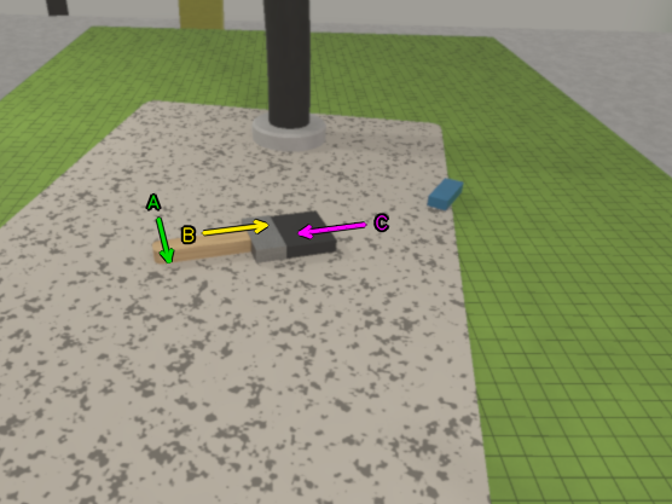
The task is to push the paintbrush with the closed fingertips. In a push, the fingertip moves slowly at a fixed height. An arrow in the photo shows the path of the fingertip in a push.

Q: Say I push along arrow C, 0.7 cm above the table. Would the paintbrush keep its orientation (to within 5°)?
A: Yes

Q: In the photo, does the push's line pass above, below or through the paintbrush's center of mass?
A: Through it

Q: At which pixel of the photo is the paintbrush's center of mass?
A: (259, 238)

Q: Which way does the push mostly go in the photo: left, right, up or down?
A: left

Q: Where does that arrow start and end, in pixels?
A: From (364, 224) to (300, 233)
